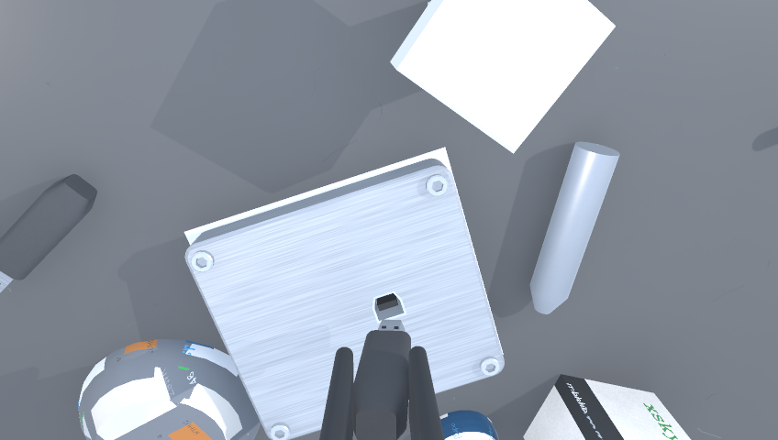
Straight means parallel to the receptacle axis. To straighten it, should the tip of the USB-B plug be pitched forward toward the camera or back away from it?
The tip should be pitched forward toward the camera.
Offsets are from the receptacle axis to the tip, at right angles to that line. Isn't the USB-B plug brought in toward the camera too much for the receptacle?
No
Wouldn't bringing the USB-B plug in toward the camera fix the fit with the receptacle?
Yes
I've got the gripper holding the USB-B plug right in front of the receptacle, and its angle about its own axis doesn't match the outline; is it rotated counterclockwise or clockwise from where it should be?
It's rotated 17.4° clockwise from where it should be.
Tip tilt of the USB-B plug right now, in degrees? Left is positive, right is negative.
-7.7°
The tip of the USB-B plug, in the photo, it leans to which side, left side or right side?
right
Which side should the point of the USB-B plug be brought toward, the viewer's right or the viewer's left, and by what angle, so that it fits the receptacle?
The viewer's left, 7.7°
